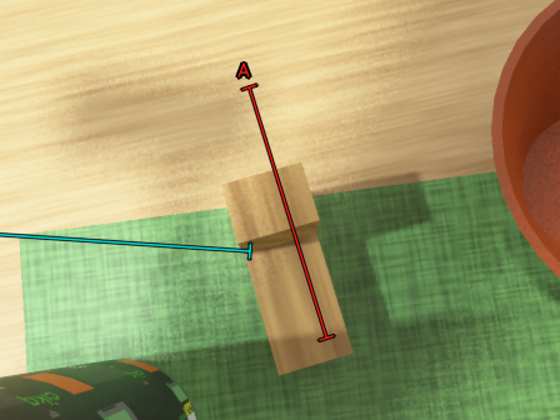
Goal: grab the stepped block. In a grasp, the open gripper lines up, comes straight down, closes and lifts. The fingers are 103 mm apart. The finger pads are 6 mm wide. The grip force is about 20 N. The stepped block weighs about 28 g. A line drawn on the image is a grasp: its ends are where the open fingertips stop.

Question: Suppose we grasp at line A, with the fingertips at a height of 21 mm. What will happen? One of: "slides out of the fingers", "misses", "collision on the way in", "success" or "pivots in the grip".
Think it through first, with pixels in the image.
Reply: Open fingertips: [249, 87] and [326, 338]
Way in: clear.
The fingers overlap it by 16 mm from their tips.
Width at the pads: 21 mm
Once gripped, the pads press on it head-on.
Weight: about 28 g
Center of mass: [284, 258], 18 mm horizontally from the middle of where it's gripped
The pads can hold that.
Answer: success
